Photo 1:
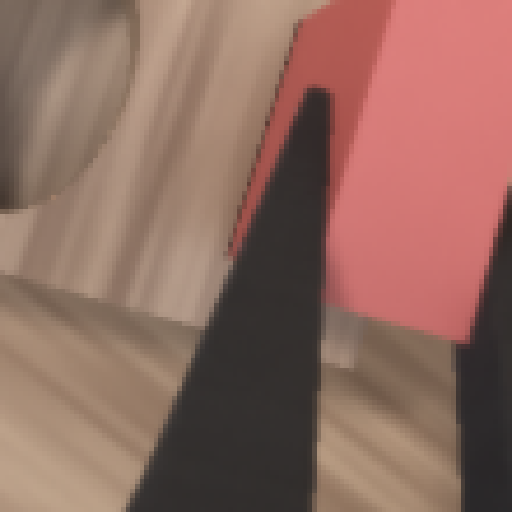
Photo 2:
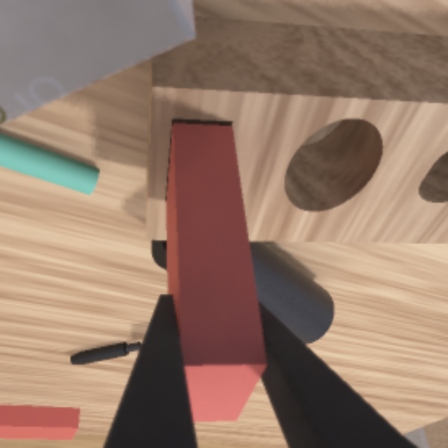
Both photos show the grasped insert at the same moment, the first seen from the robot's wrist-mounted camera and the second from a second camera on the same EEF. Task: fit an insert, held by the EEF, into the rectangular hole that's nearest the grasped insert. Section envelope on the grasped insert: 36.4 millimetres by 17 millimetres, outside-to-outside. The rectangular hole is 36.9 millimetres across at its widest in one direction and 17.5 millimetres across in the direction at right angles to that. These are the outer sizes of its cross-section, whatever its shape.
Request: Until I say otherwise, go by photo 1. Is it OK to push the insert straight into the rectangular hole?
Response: Yes. It's lined up and straight, so guide it straight in.
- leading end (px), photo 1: (319, 152)
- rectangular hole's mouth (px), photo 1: (317, 151)
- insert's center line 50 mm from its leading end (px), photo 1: (393, 147)
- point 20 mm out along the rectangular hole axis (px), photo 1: (341, 149)
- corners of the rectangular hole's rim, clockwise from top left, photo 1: (298, 18), (404, 52), (336, 288), (225, 256)
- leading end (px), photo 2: (196, 169)
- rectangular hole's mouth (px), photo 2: (196, 165)
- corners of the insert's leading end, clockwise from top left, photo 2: (173, 123), (232, 126), (215, 207), (165, 206)
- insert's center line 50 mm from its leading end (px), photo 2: (207, 314)
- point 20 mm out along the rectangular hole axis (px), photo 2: (200, 215)
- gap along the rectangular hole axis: 2.0 mm
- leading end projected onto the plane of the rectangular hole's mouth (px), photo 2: (196, 164)
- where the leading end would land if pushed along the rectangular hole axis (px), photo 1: (316, 152)
